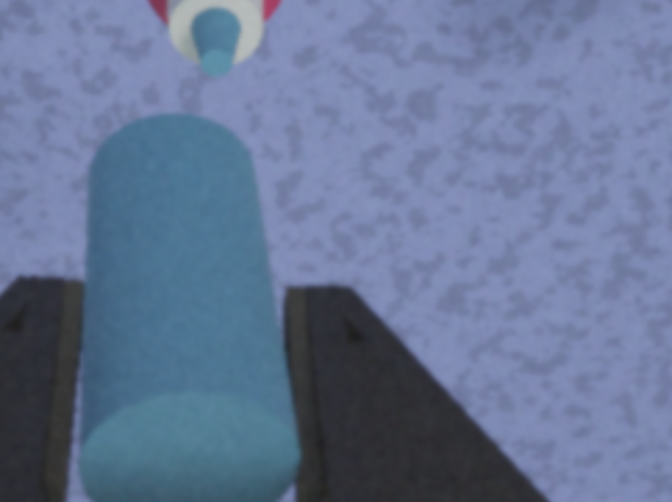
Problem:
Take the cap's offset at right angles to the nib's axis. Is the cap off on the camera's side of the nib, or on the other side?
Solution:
the camera's side
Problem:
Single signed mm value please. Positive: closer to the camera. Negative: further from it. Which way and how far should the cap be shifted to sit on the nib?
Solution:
-0.9
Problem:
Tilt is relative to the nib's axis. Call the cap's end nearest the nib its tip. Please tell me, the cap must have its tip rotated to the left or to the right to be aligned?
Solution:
To the right.
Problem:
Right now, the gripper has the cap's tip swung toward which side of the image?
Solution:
Left
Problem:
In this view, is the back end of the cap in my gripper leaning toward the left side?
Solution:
No
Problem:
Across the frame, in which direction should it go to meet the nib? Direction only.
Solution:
right
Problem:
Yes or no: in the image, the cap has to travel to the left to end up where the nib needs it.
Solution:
No
